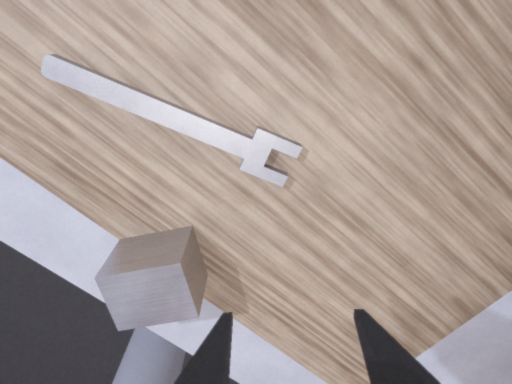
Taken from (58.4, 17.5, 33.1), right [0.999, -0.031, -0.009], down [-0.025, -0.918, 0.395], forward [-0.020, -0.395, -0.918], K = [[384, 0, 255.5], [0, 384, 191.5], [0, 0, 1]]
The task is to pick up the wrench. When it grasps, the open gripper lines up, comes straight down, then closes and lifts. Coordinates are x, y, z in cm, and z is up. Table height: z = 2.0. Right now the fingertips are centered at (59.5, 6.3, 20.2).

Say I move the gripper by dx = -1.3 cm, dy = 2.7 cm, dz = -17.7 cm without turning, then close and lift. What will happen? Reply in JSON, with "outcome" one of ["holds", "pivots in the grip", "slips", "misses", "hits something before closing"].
{"outcome": "hits something before closing"}

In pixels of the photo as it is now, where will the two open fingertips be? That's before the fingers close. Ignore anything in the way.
(229, 140) and (291, 137)

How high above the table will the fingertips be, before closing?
0.5 cm
